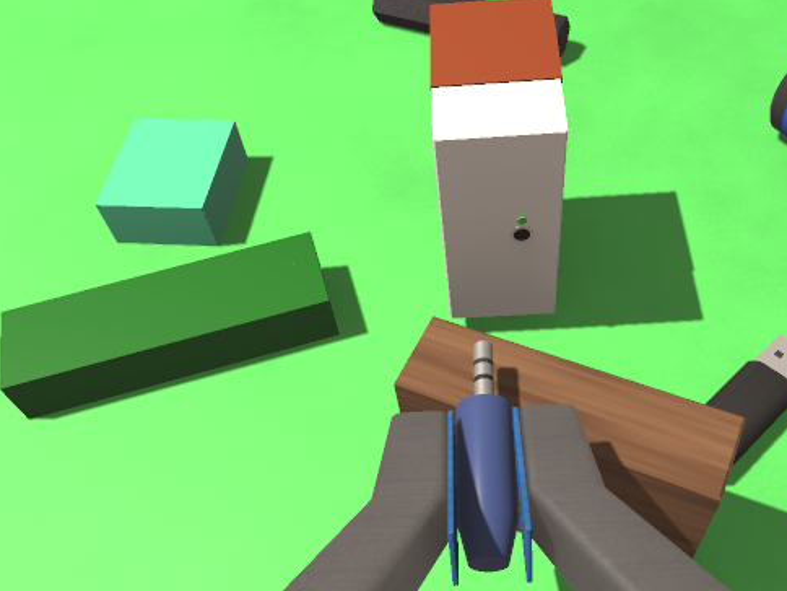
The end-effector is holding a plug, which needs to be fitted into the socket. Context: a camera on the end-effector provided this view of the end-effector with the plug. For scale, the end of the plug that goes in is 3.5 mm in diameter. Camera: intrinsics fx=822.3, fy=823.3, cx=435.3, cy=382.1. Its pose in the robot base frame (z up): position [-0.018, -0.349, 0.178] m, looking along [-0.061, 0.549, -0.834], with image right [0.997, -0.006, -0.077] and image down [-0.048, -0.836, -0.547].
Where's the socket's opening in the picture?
(521, 234)
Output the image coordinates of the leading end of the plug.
(482, 344)
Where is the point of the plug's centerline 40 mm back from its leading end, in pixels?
(488, 551)
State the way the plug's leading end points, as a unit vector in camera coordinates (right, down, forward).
[0.01, -0.83, 0.55]
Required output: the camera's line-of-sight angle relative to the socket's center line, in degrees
47°
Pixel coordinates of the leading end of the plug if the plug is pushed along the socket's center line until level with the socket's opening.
(475, 176)
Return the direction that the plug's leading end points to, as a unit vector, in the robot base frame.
[0.02, 1.00, -0.01]
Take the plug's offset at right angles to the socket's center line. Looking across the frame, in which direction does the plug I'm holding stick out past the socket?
To the left.
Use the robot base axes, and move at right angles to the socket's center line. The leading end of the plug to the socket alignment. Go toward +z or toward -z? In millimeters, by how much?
-z, 18.6 mm
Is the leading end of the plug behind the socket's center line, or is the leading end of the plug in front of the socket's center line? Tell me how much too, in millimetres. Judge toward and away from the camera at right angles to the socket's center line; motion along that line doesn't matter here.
In front, 19.0 mm
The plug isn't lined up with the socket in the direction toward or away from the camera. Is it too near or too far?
Too near
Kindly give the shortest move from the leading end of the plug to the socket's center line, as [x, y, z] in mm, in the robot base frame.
[10.1, 0.0, -18.6]
